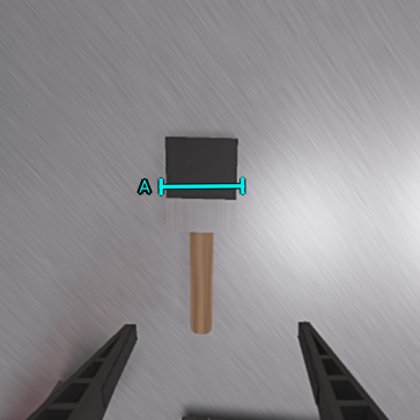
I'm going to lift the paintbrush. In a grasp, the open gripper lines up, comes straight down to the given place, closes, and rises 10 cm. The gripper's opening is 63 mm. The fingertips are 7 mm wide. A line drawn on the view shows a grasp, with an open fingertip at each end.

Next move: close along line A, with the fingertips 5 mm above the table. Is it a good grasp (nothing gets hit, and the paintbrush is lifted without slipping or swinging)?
Yes
